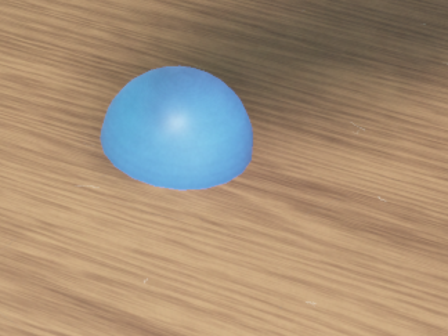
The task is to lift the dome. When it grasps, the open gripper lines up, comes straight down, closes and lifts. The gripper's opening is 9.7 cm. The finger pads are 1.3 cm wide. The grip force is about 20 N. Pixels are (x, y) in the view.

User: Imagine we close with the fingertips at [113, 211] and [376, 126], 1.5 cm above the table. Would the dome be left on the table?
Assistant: Yes.
